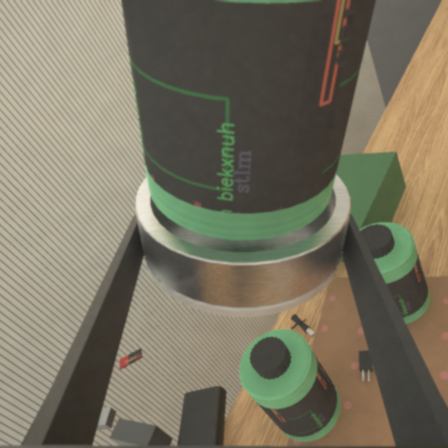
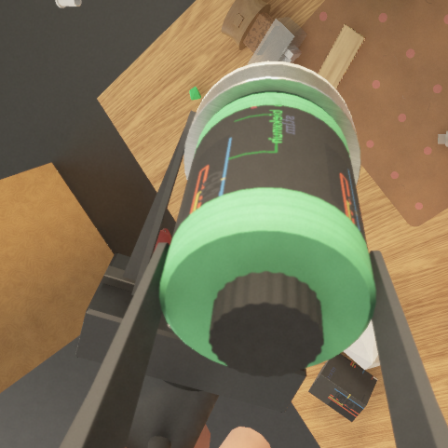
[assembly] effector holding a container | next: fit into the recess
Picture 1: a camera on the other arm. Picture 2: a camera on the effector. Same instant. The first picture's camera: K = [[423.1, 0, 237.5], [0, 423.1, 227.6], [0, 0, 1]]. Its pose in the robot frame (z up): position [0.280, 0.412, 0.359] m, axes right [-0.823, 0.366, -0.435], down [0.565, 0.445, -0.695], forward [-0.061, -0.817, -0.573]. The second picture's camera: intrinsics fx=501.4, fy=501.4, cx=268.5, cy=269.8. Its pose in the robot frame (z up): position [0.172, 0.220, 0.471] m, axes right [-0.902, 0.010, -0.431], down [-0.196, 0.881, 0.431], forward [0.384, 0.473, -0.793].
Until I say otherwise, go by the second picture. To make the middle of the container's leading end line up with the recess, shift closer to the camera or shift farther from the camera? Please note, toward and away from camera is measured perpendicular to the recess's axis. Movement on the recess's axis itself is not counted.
Farther
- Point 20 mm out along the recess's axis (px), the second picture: [271, 190]
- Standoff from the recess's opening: 3.0 mm
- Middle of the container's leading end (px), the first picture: [240, 180]
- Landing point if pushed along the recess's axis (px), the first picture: [240, 188]
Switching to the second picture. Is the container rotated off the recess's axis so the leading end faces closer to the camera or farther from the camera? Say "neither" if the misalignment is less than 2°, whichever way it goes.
Closer
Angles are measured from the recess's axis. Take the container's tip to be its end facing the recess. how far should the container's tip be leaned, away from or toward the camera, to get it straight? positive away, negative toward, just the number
+5.4°
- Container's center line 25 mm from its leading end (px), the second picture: [271, 199]
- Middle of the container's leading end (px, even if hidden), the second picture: [272, 165]
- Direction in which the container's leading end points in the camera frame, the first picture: [-0.03, 0.73, 0.68]
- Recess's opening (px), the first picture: [242, 191]
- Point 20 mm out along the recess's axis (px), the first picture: [242, 140]
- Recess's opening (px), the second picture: [272, 168]
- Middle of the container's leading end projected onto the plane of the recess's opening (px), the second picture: [272, 162]
